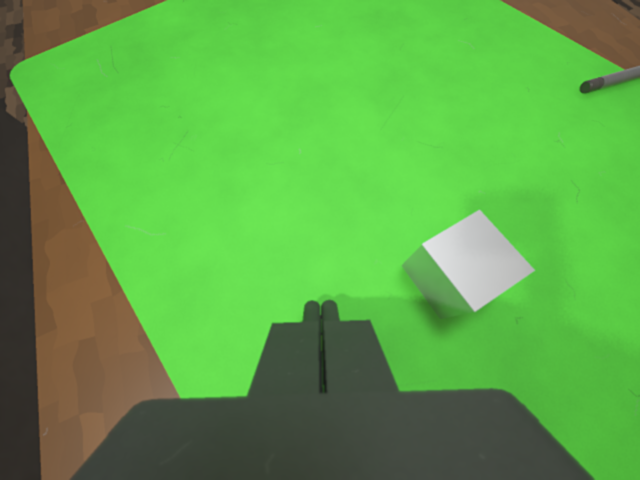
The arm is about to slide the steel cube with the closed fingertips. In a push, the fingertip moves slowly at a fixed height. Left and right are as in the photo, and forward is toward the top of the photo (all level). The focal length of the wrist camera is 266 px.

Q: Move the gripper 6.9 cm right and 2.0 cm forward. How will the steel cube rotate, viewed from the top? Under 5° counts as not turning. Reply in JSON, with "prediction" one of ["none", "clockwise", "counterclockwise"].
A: {"prediction": "none"}

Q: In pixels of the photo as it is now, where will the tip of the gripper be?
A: (442, 275)

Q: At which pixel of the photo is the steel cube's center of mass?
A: (458, 267)

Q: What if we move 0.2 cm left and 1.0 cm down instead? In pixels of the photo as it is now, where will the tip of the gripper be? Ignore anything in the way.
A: (317, 315)
